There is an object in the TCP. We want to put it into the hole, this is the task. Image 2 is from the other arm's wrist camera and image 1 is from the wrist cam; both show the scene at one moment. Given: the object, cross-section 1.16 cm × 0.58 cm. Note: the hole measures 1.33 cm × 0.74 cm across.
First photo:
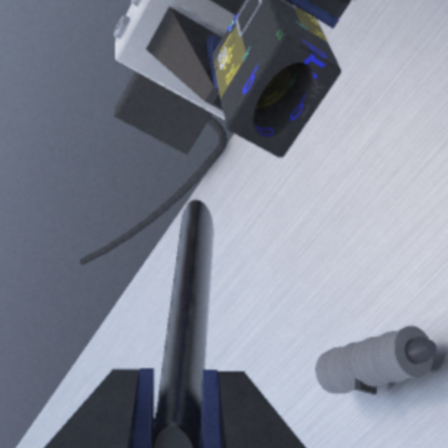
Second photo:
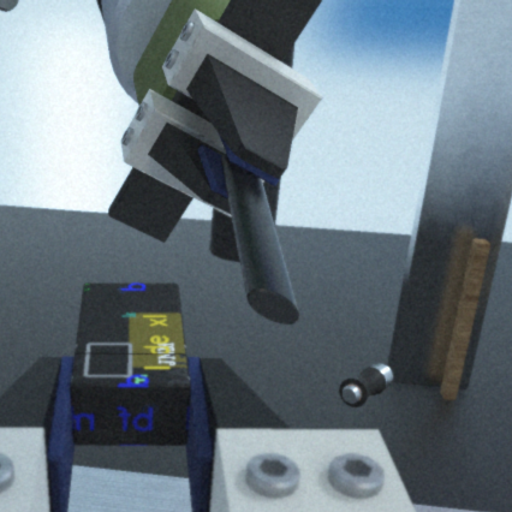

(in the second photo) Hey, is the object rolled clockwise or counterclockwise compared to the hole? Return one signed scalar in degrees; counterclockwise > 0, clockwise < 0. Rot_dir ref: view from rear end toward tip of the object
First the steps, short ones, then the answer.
Across its tip, its midline runs from (263,318) to (284,297)
Matched to the hole, that would run from (271,320) to (275,295)
So it's rolled about 34° counterclockwise
=> 34
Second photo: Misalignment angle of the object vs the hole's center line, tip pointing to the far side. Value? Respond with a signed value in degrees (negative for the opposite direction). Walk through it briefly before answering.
Tip at (273,308)
50 mm back along its center line: (245,186)
If it were straight, that would be at (240,209)
The difference has a component of 21.6 px to the near side
At about 4.0 px/mm, that's 21.6 / 4.0 = 5.4 mm
Its rear end leans asin(5.4 / 50) = 6° that way, so its tip points to the far side
=> 6
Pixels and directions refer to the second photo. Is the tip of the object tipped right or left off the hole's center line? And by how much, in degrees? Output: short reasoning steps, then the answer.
Tip at (273,308)
50 mm back along its center line: (245,186)
If it were straight, that would be at (240,209)
The difference has a component of 6.9 px right
At about 4.26 px/mm, that's 6.9 / 4.26 = 1.6 mm
Its rear end leans asin(1.6 / 50) = 2° that way, so its tip points left
=> left, 2 degrees
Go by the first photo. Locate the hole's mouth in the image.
(283,100)
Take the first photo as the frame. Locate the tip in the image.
(197,229)
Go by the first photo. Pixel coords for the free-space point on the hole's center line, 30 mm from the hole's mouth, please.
(312,189)
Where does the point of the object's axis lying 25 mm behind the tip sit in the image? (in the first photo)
(189,305)
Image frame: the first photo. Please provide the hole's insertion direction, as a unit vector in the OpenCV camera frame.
[-0.04, -0.63, 0.78]
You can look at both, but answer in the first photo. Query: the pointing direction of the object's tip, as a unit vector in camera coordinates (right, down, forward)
[0.06, -0.59, 0.80]
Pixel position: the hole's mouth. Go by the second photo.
(131,310)
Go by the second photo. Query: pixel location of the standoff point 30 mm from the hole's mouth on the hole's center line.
(131,244)
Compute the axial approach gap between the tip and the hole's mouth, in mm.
0.5 mm
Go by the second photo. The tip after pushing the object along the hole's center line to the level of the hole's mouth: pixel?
(274,309)
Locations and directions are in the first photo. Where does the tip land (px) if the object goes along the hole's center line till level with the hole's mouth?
(197,228)
